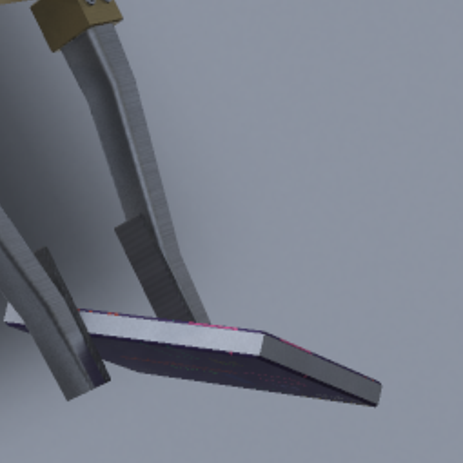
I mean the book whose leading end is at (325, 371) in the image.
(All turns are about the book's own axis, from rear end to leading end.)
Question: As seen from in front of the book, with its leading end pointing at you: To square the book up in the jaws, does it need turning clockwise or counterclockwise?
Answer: Counterclockwise

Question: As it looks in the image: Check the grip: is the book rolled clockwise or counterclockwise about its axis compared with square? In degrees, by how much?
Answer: Clockwise, 29°

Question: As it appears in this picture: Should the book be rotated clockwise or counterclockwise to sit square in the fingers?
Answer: Counterclockwise
